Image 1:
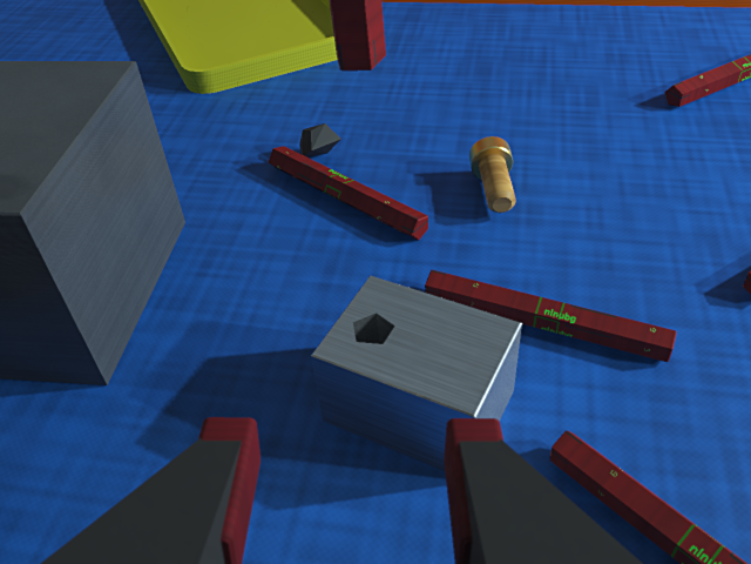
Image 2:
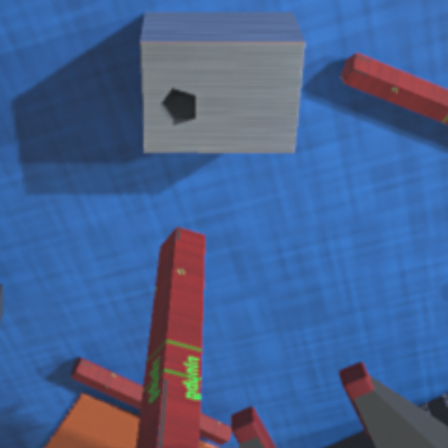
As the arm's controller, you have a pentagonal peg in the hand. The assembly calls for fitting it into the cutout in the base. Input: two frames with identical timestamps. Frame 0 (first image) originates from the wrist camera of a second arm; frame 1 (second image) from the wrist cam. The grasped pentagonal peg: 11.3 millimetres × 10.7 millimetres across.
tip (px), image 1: (359,61)
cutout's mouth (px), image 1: (372,329)
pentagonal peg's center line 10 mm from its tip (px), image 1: (355,17)
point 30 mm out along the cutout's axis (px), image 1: (366,256)
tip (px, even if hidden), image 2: (184,246)
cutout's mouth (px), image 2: (178,107)
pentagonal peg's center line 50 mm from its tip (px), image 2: (174,393)
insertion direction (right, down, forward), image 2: [0.00, -0.60, 0.80]
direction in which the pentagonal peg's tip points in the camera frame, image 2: [0.04, -0.60, 0.80]
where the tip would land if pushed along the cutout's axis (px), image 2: (185,104)
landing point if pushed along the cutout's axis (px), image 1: (380,329)

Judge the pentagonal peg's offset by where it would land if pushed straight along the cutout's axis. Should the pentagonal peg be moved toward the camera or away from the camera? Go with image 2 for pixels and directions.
away from the camera

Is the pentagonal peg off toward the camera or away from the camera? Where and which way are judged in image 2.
toward the camera

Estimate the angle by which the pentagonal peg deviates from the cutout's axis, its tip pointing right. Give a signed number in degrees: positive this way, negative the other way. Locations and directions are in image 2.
2

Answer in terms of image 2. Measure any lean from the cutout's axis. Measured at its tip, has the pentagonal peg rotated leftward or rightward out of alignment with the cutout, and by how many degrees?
Rightward, 2°

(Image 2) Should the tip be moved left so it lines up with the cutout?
yes

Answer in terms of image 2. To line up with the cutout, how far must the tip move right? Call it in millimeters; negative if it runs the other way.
-2.3

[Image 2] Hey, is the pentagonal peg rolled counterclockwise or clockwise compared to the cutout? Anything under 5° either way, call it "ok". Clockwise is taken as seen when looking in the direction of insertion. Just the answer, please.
ok

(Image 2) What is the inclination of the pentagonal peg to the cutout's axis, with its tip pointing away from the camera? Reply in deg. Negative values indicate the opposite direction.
0

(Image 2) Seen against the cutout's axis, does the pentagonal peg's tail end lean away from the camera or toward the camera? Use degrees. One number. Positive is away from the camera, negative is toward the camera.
0
